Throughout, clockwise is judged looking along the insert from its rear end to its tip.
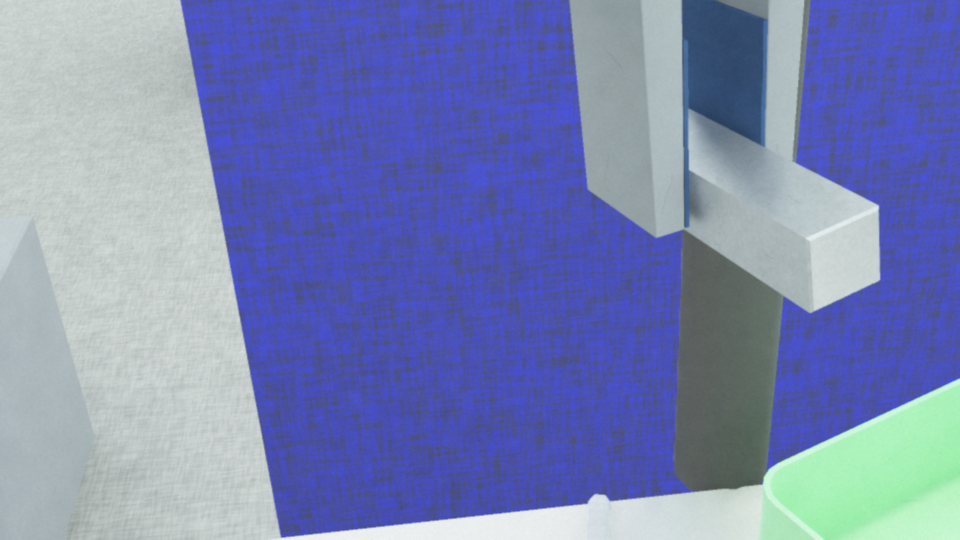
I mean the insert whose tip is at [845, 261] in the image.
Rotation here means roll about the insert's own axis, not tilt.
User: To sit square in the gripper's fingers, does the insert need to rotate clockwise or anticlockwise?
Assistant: Anticlockwise
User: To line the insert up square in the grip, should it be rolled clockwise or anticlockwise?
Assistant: Anticlockwise
